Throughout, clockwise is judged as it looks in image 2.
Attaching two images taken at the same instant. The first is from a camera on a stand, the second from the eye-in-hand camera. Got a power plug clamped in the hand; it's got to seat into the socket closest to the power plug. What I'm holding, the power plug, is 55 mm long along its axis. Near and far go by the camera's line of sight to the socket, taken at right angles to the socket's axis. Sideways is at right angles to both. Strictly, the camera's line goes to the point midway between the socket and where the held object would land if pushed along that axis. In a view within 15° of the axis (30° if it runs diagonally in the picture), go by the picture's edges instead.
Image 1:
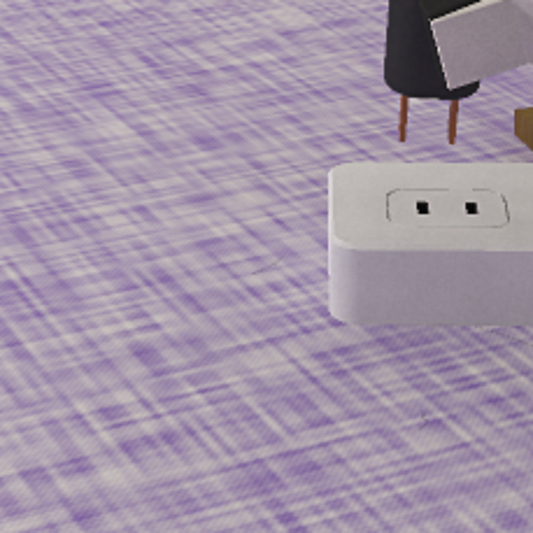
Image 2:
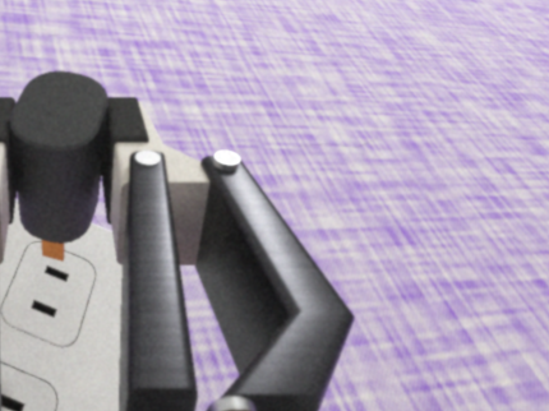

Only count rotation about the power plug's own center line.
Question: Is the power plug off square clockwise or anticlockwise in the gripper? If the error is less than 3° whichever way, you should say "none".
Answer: clockwise
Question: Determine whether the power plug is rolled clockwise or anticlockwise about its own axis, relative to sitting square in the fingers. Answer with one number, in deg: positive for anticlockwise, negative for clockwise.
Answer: -17
